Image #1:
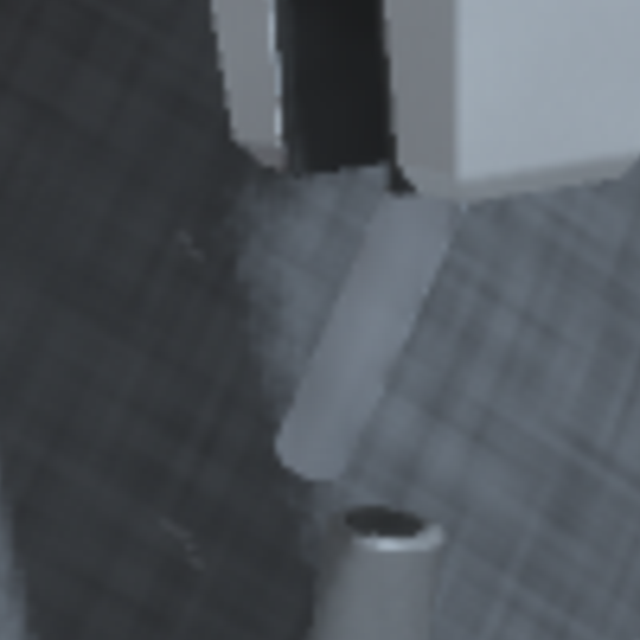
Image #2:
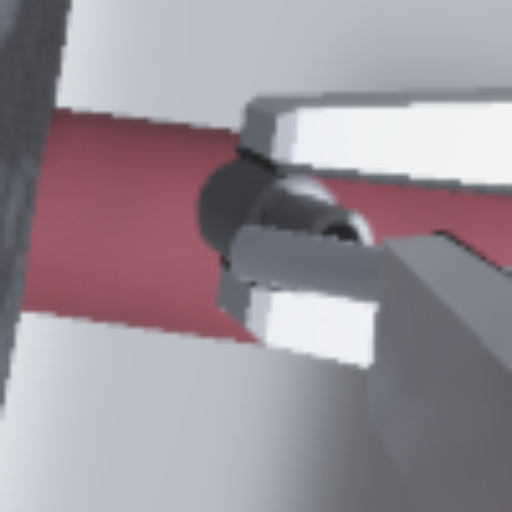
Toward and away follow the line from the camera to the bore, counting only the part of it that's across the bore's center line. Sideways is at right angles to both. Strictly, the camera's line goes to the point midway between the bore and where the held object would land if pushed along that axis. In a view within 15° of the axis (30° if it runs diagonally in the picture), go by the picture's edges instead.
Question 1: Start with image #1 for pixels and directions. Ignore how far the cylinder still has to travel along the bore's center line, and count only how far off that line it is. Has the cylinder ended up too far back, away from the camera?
Yes
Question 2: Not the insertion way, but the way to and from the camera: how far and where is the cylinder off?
8.8 mm too far from the camera
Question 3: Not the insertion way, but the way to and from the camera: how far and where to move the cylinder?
8.8 mm closer to the camera
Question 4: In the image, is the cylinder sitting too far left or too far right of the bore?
Left
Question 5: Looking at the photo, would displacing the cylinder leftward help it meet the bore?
No
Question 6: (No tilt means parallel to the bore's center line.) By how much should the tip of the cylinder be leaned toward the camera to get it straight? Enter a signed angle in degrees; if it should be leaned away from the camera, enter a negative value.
22°
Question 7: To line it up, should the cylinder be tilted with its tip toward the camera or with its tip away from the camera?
Tilt it 22° with its tip toward the camera.
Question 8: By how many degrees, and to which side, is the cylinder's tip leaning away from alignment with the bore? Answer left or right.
16 degrees, left
